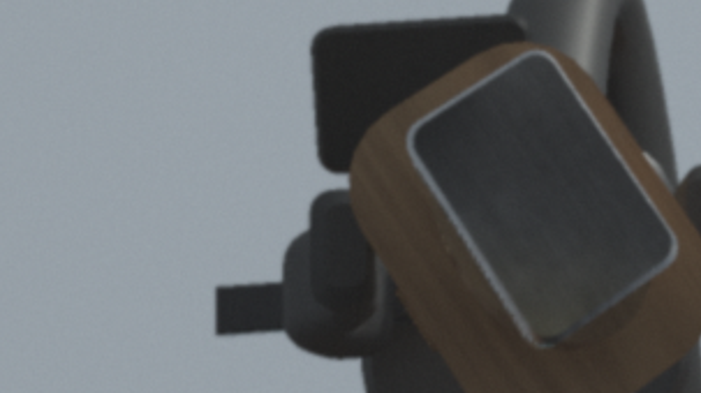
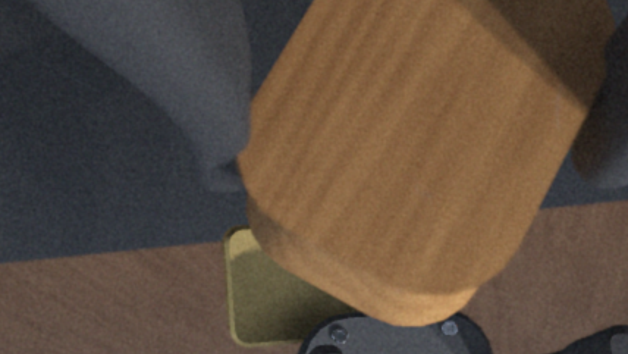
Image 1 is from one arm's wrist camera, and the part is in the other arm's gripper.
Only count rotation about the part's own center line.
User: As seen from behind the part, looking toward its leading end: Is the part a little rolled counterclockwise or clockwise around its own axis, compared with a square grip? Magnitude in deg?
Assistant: Clockwise, 30 deg
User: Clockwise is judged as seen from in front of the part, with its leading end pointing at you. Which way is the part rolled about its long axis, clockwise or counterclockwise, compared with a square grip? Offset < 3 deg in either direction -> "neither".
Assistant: Counterclockwise
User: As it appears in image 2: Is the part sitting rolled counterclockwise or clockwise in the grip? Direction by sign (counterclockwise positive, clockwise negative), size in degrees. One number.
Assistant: -30
